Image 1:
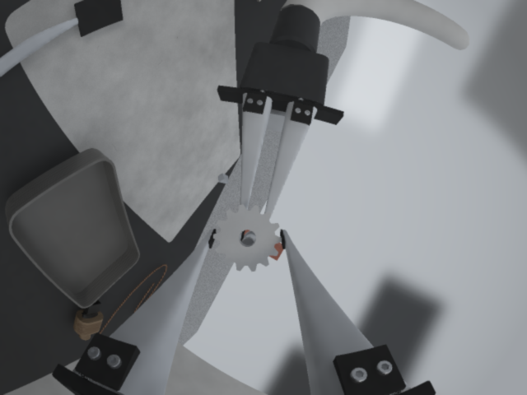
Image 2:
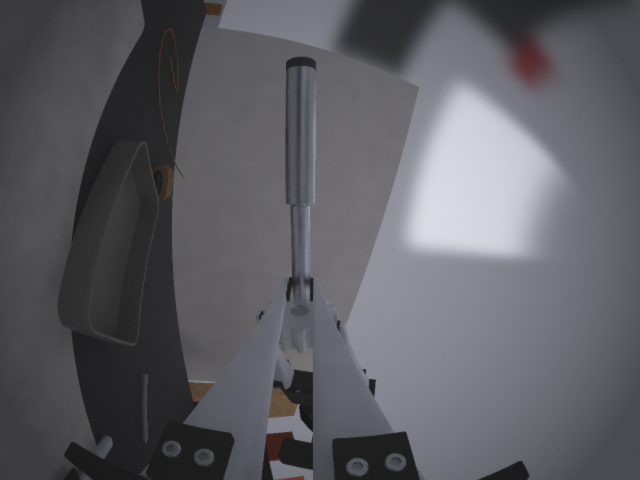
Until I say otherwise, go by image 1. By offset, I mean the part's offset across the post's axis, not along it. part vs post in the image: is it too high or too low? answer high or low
high

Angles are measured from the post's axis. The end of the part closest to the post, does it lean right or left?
It leans left.

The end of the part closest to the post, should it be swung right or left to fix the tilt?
It should be swung right.
